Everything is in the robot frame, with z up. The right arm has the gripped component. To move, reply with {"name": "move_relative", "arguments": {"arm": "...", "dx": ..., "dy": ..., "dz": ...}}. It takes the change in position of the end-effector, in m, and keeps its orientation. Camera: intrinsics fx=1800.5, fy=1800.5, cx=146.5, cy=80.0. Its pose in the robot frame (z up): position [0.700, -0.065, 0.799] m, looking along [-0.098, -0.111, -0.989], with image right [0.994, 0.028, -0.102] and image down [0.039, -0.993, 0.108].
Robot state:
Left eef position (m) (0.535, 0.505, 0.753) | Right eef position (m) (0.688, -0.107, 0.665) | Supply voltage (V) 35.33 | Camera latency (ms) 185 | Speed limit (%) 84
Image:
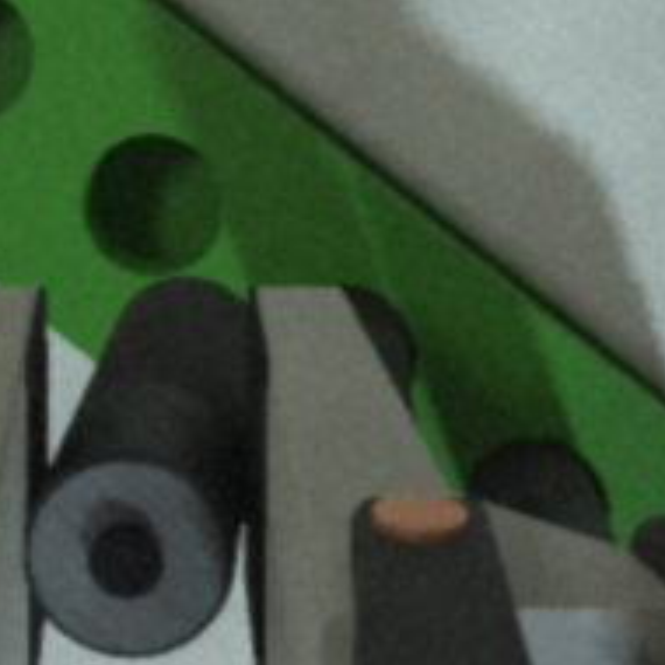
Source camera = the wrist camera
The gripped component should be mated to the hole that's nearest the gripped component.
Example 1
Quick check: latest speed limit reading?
84%
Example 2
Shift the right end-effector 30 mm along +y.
{"name": "move_relative", "arguments": {"arm": "right", "dx": 0.000, "dy": 0.030, "dz": 0.000}}
